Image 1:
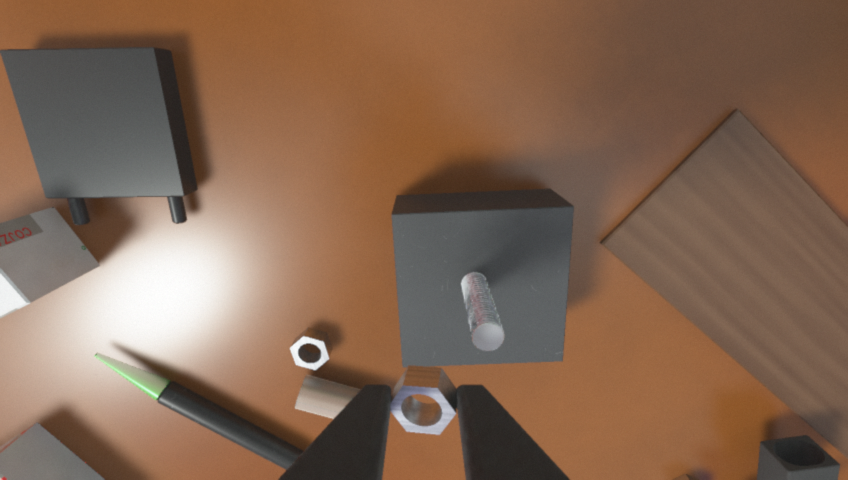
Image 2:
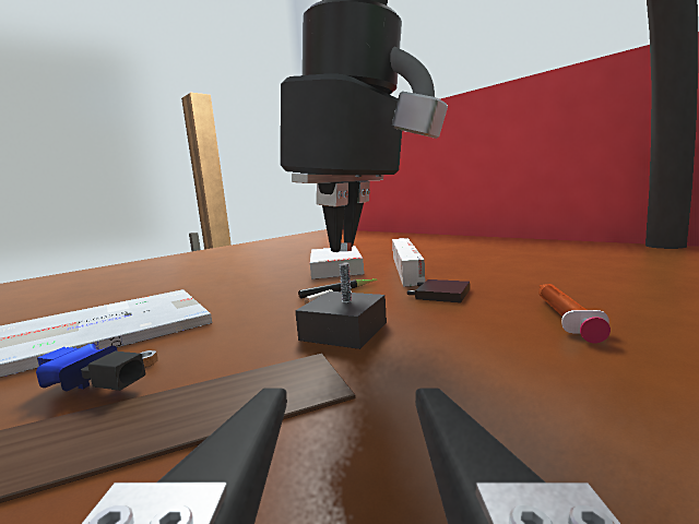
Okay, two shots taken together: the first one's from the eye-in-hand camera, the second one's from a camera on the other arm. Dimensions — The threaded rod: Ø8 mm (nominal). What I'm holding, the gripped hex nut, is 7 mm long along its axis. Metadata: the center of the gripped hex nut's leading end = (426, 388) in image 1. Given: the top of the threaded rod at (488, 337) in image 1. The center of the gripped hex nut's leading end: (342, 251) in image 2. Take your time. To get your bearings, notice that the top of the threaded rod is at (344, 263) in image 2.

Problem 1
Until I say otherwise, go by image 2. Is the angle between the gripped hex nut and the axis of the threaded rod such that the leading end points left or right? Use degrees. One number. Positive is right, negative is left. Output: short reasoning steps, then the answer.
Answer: Leading end at (342, 251)
10 mm back along its center line: (341, 239)
If it were straight, that would be at (341, 239)
The difference has a component of 0.3 px right
At about 1.24 px/mm, that's 0.3 / 1.24 = 0.2 mm
Its rear end leans asin(0.2 / 10) = 1° that way, so its leading end points left
So: -1

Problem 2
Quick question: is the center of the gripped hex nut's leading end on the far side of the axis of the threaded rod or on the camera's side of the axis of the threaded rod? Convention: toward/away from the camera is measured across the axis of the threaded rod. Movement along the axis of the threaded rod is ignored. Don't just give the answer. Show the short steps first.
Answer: Image 2: leading end at (342, 251), threaded rod at (344, 263)
Image 1: leading end at (426, 388), threaded rod at (488, 337)
Let g be the gap along the axis, d the offset away from image 2's camera, and s the offset to the right in image 2
s ≈ -0.5 mm
In image 2 it looks 9.8 mm out along the axis: 0.98 g + 0.2 d = 9.8
In image 1 it looks -16.5 mm across the axis (right is positive): -0.97 d - 0.26 s = -16.5
Solving: g = 6.5 mm, d = 17.1 mm
So: far side

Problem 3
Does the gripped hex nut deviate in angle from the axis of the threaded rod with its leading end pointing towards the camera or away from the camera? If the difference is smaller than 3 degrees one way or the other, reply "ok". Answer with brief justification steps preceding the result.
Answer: If it were straight, the gripped hex nut would be seen about 80° from end-on
It's seen about 91° from end-on
Its rear end leans 91 - 80 = 11° away from the camera, so its leading end points towards the camera
So: towards

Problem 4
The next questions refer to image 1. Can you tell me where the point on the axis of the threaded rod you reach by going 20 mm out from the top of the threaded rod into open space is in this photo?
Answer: (503, 394)

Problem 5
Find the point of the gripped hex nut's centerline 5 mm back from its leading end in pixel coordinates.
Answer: (422, 404)

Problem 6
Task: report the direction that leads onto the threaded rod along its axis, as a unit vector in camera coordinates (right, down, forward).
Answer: [0.00, -0.33, 0.95]

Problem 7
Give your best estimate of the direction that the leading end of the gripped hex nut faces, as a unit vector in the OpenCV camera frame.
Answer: [0.16, -0.38, 0.91]

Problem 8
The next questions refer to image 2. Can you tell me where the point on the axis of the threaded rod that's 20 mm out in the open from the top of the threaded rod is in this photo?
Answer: (342, 237)

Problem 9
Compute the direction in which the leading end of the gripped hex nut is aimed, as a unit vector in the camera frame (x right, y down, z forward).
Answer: [0.05, 1.00, 0.02]

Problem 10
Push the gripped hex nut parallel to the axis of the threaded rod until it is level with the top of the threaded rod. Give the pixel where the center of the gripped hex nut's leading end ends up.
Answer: (343, 259)

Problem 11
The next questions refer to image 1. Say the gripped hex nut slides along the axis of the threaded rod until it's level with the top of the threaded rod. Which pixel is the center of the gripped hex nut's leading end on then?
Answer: (426, 370)
